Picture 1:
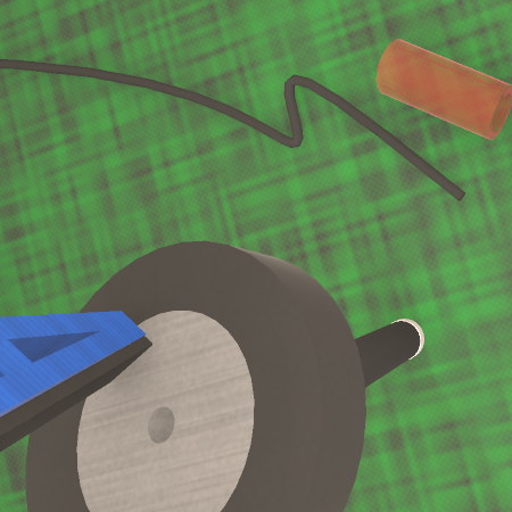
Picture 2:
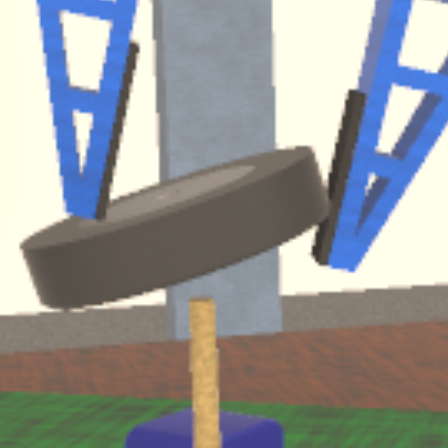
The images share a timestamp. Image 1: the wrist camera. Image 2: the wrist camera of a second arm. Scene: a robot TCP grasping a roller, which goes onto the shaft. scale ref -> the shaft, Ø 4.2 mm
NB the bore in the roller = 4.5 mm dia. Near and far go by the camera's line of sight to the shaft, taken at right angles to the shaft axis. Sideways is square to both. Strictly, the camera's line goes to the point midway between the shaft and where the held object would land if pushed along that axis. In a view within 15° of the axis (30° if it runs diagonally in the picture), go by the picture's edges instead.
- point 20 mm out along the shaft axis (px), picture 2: (196, 174)
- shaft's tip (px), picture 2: (201, 298)
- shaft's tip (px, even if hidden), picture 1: (254, 418)
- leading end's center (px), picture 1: (224, 418)
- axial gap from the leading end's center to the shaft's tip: 6.8 mm
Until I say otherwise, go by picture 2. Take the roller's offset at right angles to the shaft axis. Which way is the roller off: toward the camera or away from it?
Away from the camera, 1.0 mm.
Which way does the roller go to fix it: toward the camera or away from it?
Toward the camera, 1.0 mm.
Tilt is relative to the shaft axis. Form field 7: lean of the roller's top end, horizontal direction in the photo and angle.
Left, 16°
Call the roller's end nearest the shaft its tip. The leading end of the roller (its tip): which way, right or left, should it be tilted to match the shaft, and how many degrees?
Left, 16°
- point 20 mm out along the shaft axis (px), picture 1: (155, 471)
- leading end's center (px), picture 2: (186, 256)
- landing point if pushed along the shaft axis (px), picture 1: (252, 404)
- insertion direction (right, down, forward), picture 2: [0.03, 0.98, 0.21]
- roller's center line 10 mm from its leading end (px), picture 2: (167, 198)
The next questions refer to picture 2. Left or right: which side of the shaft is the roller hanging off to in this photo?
left
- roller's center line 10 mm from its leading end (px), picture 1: (163, 424)
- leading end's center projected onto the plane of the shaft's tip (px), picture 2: (188, 297)
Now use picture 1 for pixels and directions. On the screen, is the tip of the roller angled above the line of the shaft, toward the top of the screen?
No
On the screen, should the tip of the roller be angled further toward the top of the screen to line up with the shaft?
Yes
